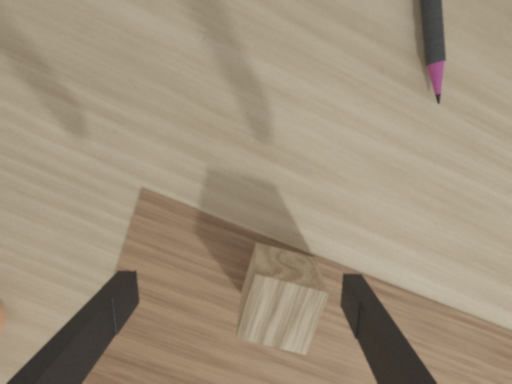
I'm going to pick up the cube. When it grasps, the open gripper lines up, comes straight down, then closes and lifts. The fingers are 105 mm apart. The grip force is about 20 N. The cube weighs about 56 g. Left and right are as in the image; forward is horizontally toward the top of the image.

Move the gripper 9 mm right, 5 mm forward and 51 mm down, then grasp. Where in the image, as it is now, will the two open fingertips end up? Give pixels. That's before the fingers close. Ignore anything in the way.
(182, 238) and (333, 240)

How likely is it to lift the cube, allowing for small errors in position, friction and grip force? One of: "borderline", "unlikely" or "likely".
unlikely
